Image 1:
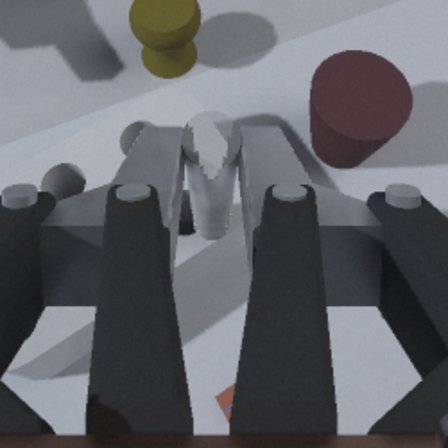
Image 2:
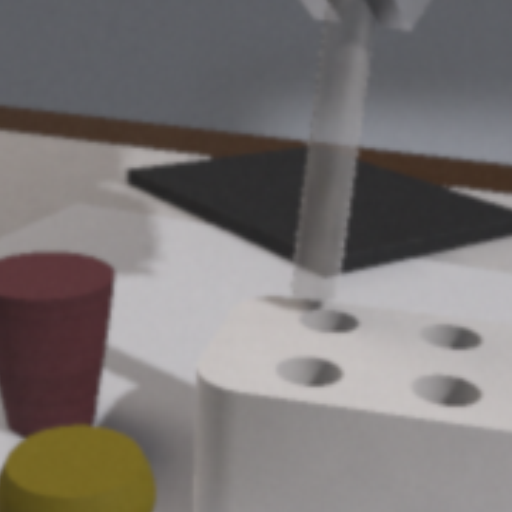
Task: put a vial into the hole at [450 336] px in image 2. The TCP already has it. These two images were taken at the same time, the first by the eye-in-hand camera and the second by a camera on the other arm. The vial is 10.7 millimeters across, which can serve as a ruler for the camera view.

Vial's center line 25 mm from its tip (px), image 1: (211, 202)
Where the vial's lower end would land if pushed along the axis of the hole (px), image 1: (212, 224)
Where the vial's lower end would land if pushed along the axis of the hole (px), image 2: (312, 306)

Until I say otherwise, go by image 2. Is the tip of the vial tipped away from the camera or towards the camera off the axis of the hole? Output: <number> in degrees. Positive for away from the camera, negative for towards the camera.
-4.0
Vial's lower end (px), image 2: (313, 294)
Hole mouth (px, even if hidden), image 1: (102, 263)
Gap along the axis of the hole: 3 mm

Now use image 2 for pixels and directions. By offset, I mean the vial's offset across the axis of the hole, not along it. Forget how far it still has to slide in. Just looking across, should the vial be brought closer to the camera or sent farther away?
closer

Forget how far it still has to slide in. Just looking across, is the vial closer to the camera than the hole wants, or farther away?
farther away
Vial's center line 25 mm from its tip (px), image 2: (327, 188)
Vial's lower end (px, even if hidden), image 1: (212, 221)
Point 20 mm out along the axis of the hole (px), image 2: (462, 249)

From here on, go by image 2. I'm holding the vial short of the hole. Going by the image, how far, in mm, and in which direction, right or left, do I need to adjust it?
31 mm, right

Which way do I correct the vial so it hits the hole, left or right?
right
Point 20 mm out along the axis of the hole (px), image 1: (90, 245)
